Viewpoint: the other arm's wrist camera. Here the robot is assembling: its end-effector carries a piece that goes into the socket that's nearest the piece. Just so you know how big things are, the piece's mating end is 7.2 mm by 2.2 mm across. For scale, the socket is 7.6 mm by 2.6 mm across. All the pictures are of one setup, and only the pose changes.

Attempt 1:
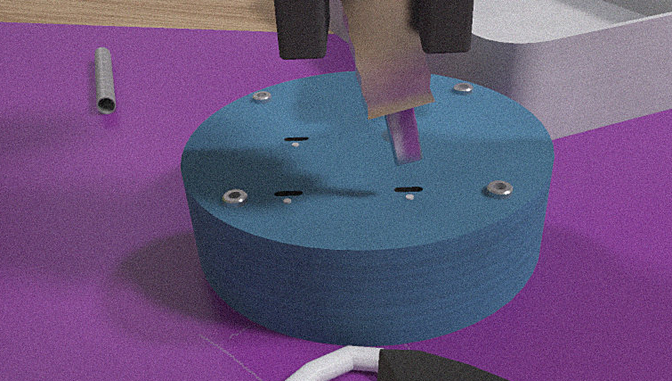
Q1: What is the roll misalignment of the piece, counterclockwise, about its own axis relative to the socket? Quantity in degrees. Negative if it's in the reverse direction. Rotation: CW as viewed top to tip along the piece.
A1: 7
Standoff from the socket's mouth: 11.3 mm

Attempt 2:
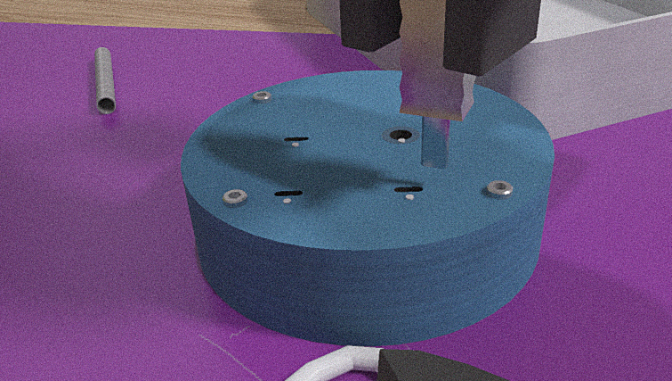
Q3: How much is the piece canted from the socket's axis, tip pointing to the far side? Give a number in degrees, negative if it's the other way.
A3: 0
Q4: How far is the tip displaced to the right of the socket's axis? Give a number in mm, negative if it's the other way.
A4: 6.5
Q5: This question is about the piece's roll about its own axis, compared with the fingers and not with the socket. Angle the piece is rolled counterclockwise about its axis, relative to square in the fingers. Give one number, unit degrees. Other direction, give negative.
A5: 15
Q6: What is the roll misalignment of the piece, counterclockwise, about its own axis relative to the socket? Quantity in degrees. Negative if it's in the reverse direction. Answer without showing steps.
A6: -23
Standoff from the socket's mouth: 6.0 mm

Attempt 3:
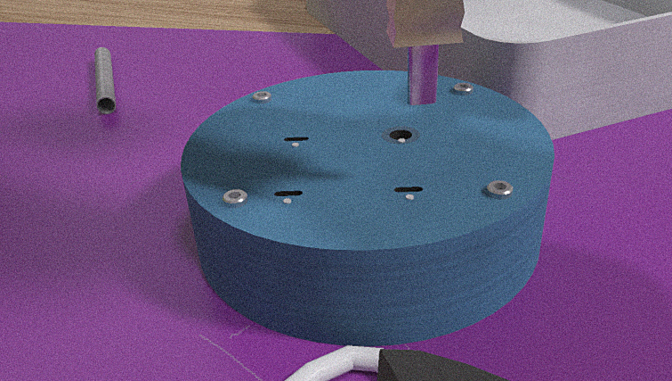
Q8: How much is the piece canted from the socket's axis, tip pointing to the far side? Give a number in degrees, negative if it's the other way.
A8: 0
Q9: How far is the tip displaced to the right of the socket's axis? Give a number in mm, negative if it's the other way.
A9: 2.9
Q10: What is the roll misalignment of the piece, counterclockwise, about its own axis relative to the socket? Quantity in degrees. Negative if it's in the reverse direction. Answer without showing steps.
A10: 5
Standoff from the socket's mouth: 23.9 mm

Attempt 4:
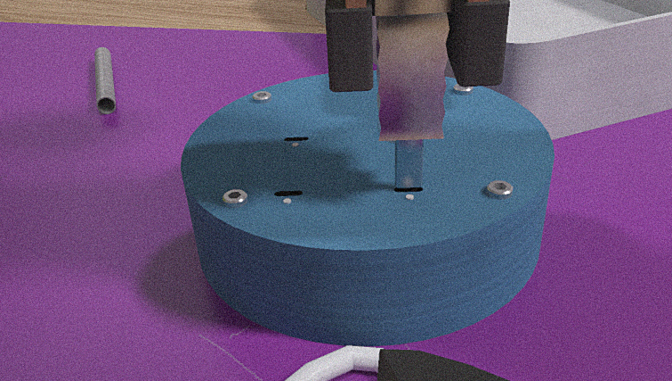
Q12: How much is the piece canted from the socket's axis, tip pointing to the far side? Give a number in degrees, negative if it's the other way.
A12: 0
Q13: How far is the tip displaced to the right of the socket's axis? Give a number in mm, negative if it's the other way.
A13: 0.0
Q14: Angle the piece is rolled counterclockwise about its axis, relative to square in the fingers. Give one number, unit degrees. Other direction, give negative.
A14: 0
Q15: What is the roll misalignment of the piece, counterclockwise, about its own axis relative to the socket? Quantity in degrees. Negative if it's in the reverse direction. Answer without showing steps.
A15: 0
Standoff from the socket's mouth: 1.2 mm

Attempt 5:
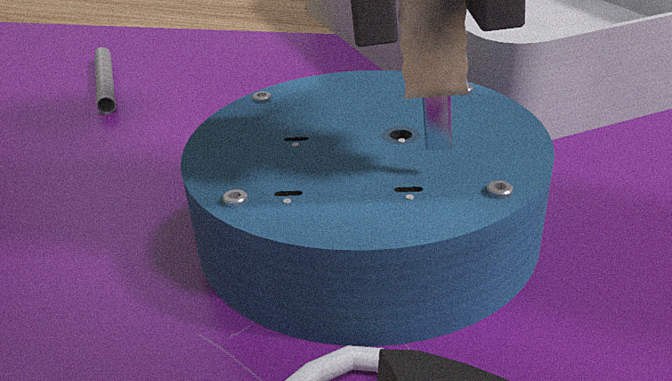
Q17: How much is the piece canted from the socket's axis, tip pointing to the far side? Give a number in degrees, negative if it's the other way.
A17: -4
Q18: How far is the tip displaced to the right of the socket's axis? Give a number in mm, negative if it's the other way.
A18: 7.6
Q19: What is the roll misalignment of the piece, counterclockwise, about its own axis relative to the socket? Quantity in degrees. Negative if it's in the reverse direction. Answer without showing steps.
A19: -6
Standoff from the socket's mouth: 8.3 mm

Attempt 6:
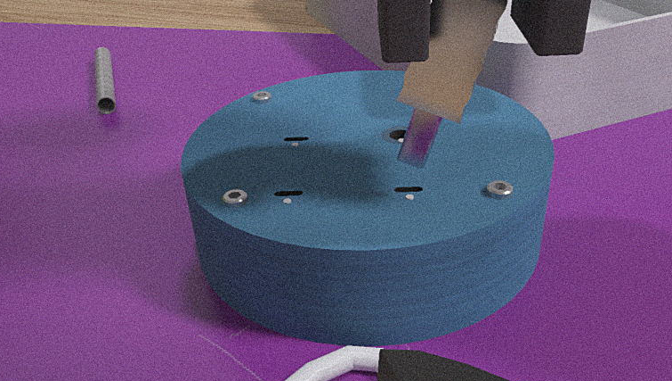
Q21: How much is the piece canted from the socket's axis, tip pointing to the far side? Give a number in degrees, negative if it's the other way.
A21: -2
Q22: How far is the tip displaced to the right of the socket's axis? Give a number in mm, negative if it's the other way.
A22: 0.4
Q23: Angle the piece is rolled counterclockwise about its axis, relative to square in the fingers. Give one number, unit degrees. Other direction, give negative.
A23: -16
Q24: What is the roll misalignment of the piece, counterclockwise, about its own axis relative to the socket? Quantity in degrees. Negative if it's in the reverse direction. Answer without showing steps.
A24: -16
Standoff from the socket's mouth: 10.0 mm
